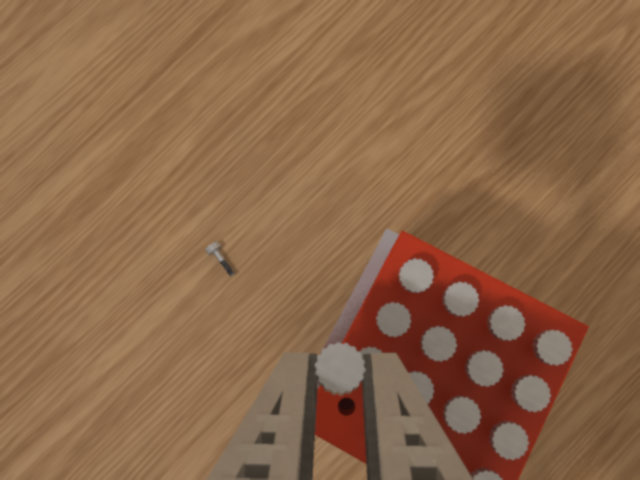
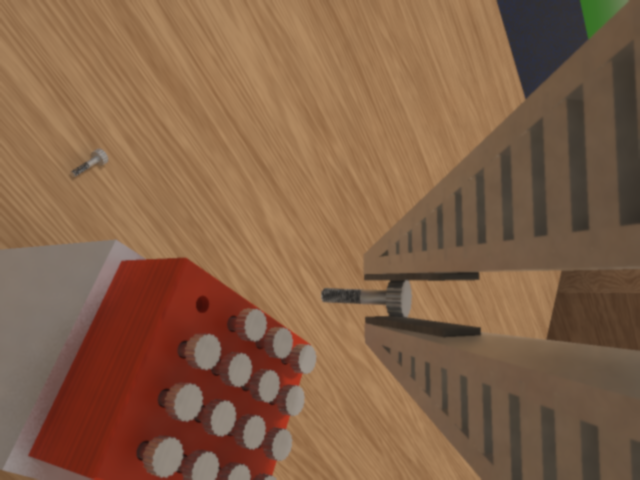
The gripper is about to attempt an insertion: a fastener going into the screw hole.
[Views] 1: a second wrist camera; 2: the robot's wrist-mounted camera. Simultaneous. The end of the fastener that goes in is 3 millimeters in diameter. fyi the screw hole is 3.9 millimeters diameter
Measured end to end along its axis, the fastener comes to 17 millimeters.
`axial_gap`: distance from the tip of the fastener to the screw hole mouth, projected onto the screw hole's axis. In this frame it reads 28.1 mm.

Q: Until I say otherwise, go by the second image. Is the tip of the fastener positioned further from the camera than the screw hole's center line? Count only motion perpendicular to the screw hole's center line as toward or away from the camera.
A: Yes
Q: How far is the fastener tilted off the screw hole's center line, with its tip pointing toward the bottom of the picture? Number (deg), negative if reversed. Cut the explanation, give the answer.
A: -1
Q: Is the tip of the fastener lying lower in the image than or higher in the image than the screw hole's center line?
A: Higher
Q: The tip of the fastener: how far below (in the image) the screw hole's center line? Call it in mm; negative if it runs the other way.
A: -2.4
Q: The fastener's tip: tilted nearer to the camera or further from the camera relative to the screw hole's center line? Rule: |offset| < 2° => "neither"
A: Nearer
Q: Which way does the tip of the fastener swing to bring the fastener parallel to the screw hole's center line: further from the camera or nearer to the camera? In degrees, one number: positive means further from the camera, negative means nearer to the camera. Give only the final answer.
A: 12
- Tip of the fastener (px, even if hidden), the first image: (336, 383)
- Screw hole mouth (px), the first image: (346, 406)
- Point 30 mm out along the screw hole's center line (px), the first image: (348, 428)
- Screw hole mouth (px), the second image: (202, 304)
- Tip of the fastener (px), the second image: (323, 295)
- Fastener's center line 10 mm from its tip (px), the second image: (370, 297)
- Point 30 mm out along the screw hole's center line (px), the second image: (310, 307)
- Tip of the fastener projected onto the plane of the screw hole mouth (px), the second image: (225, 294)
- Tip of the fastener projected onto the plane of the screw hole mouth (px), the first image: (337, 373)
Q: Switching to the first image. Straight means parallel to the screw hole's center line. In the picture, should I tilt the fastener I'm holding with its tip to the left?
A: No
